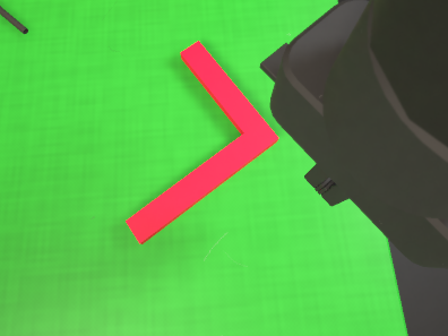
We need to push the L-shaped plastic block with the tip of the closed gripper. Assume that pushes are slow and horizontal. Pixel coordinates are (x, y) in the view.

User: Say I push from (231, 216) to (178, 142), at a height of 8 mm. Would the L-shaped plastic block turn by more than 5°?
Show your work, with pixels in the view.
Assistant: In the view, it goes mostly up.
The center of mass is at (211, 140).
The push's line passes left of the center of mass.
Pushing up, left of the center of mass, turns it clockwise.
Answer: Yes.
